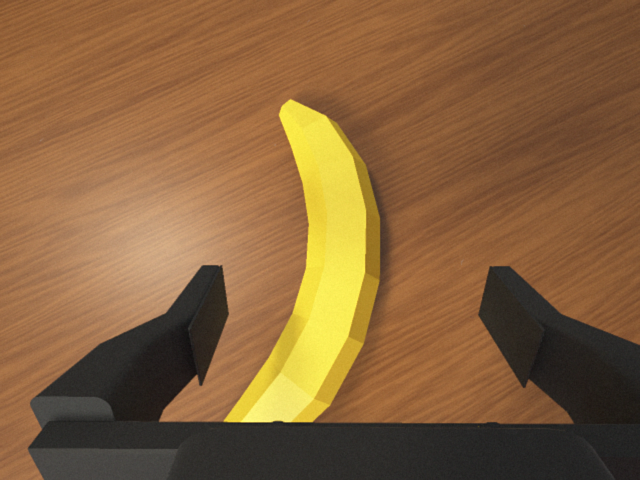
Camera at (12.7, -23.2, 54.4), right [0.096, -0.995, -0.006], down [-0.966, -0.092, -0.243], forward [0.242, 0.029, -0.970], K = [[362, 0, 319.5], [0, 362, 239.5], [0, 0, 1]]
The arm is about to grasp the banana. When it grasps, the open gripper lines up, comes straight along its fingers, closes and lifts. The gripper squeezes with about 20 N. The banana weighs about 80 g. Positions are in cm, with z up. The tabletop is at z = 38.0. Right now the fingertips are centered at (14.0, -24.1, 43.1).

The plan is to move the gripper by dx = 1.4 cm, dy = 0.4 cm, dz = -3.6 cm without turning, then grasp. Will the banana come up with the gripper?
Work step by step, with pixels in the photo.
Open fingertips: (243, 266) and (435, 266)
Their height above the table: 1.5 cm
Way in: clear.
The fingers overlap it by 2.3 cm from their tips.
Width at the pads: 3.3 cm
Once gripped, the pads press on it about 10° from head-on.
Weight: about 80 g
Center of mass: (320, 270)
The pads can hold that.
Answer: Yes.
